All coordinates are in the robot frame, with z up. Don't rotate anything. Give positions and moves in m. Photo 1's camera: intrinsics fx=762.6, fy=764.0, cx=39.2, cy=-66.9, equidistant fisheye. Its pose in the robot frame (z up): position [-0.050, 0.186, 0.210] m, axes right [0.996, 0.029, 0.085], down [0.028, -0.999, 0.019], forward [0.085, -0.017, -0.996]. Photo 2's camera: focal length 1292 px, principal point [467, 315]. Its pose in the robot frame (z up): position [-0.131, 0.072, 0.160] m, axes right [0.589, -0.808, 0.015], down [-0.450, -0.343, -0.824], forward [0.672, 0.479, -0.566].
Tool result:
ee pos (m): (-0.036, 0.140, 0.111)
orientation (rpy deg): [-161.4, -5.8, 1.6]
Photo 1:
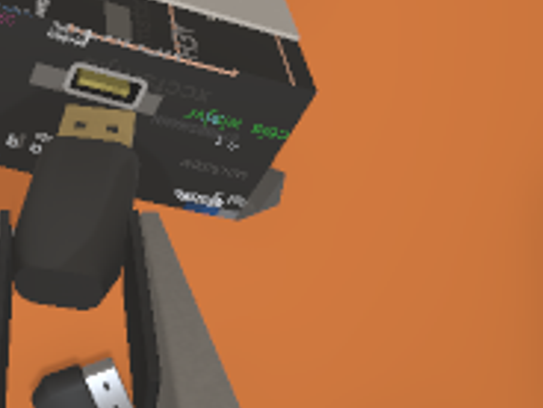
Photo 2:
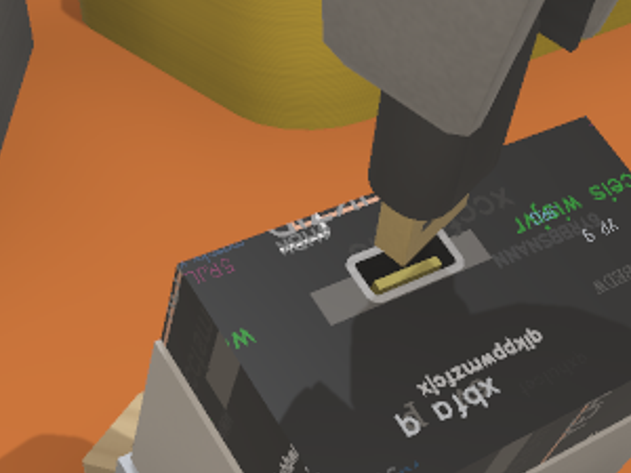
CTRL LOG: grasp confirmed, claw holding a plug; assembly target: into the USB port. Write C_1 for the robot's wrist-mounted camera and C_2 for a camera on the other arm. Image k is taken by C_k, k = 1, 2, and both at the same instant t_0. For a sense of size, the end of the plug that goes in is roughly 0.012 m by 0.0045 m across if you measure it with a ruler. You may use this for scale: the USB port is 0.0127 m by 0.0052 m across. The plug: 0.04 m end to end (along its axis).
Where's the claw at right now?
(-0.036, 0.140, 0.111)
